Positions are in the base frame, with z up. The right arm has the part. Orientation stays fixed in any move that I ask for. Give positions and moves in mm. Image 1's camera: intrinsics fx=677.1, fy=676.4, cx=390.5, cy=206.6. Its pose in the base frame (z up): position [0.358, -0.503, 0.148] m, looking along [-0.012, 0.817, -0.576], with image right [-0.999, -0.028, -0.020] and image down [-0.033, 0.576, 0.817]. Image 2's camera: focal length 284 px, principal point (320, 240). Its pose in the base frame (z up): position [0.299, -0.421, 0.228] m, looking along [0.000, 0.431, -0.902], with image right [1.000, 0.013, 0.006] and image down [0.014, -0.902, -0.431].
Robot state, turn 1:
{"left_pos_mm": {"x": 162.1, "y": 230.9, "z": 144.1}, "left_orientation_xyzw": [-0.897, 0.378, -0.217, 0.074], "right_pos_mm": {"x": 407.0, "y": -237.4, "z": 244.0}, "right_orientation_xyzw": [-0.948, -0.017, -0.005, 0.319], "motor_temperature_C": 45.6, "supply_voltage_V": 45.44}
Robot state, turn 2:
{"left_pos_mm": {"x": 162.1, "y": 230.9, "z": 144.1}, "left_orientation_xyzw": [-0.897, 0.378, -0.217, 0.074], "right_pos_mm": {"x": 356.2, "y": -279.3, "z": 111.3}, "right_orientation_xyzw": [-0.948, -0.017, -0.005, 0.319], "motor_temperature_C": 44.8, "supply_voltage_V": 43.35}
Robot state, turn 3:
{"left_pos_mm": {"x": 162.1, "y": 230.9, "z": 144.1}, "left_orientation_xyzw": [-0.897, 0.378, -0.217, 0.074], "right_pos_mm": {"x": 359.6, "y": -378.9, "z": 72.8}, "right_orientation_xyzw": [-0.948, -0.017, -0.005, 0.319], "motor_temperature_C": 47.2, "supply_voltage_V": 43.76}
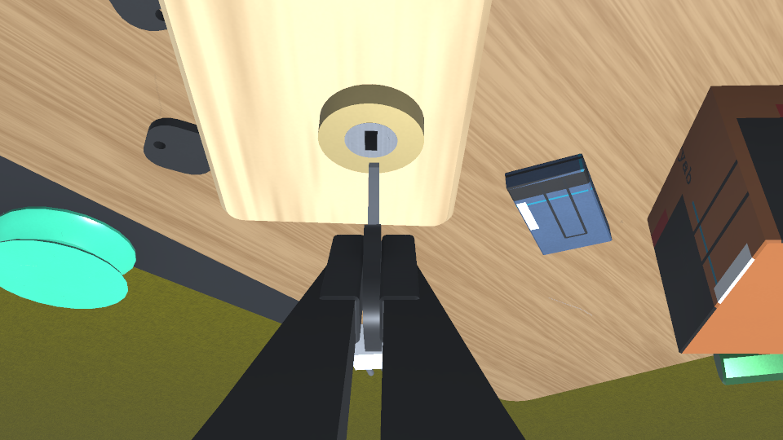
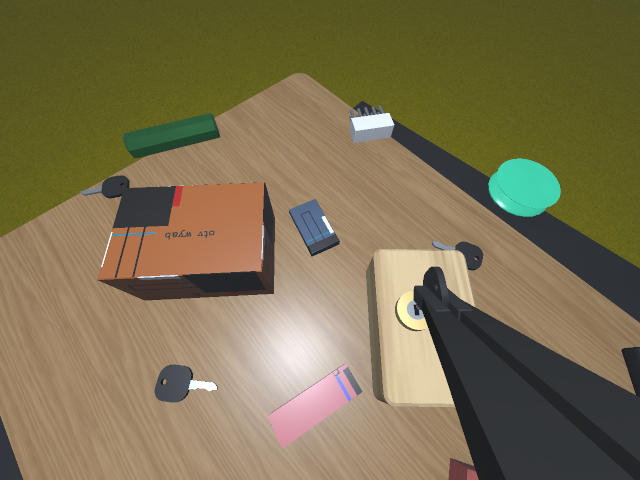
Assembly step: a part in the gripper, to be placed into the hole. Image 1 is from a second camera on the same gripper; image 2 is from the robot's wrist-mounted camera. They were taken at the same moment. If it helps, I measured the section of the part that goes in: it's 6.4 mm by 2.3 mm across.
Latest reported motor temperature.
47.2 C

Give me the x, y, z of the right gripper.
{"x": 359.6, "y": -378.9, "z": 72.8}

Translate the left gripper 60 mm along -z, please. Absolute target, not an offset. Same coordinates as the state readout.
{"x": 162.1, "y": 230.9, "z": 84.1}

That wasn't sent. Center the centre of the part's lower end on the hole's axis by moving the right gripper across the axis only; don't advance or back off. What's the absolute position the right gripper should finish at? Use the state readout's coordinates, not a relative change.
{"x": 360.6, "y": -380.0, "z": 72.8}
